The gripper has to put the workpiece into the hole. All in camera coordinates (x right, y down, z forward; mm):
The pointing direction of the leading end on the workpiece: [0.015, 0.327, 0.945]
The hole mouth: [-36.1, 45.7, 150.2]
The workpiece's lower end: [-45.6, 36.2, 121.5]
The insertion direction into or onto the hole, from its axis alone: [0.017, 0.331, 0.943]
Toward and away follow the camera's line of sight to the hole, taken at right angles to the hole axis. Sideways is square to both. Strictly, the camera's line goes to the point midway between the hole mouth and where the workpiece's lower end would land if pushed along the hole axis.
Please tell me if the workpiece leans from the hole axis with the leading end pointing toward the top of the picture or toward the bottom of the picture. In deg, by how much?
0°
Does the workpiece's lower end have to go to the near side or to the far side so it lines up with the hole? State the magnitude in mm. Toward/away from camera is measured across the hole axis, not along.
9 mm to the near side
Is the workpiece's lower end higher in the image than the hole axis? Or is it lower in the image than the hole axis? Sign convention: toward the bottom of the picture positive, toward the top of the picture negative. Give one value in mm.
2
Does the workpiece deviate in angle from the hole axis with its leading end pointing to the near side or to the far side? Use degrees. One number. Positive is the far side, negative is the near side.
0
